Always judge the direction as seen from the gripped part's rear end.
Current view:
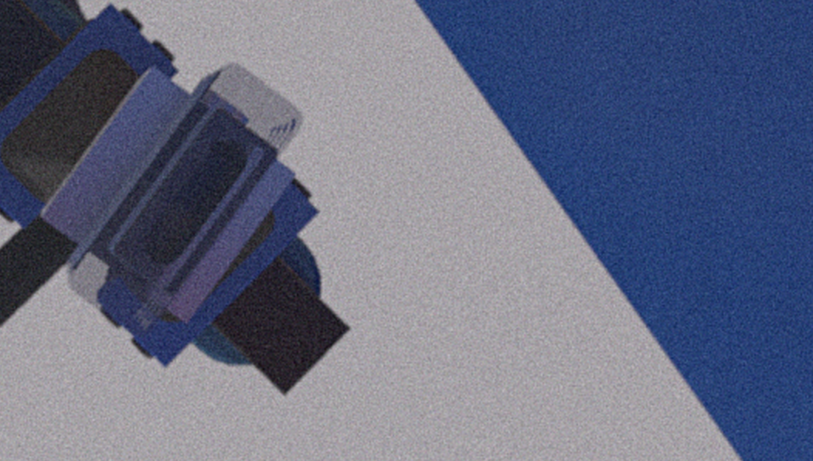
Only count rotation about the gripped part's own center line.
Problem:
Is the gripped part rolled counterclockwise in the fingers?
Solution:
no
